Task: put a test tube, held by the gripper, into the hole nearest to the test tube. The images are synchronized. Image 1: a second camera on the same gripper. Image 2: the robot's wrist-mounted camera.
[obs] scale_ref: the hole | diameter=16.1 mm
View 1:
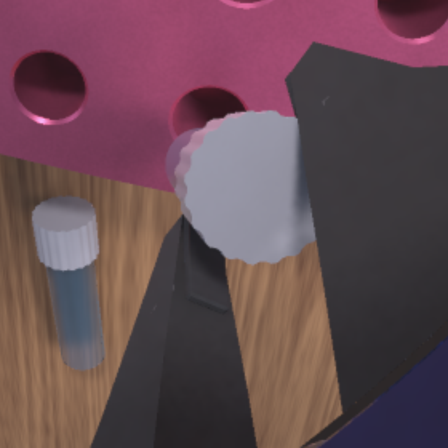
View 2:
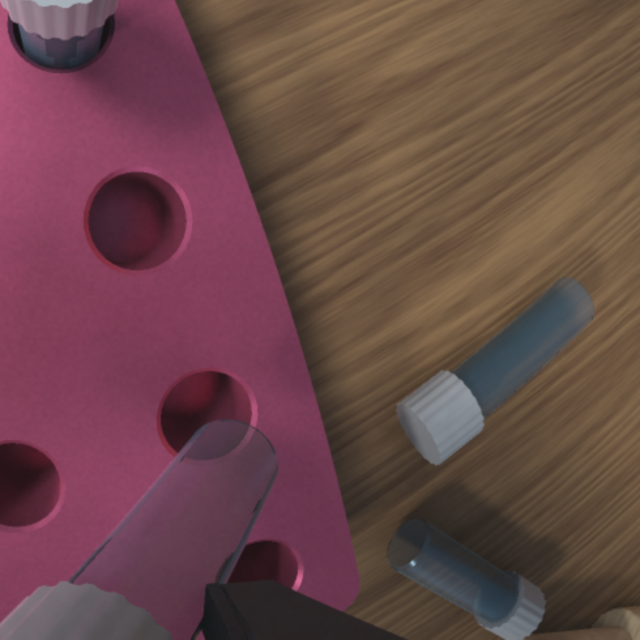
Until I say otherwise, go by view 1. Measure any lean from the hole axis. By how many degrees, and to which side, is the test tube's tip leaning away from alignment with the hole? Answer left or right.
7.2 degrees, left
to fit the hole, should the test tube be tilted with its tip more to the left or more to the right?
right
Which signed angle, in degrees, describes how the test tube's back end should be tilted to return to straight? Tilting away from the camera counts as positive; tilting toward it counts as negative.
+29.3°
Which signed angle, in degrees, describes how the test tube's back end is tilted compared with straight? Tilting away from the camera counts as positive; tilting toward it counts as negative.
-29.3°
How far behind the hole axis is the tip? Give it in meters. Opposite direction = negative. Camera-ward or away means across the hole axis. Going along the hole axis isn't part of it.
-0.0006
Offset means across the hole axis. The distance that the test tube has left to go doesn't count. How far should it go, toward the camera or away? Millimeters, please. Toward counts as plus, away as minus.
-0.6 mm
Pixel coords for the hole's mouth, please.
(209, 123)
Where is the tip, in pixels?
(201, 164)
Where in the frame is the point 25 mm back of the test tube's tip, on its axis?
(220, 171)
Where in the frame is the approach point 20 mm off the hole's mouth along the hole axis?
(205, 172)
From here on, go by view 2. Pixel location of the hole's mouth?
(207, 418)
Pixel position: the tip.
(233, 460)
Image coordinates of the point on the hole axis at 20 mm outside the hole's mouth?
(237, 458)
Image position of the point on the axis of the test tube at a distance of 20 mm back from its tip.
(186, 532)
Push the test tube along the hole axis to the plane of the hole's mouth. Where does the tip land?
(206, 423)
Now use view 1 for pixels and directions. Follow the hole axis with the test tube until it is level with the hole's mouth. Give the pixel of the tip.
(206, 120)
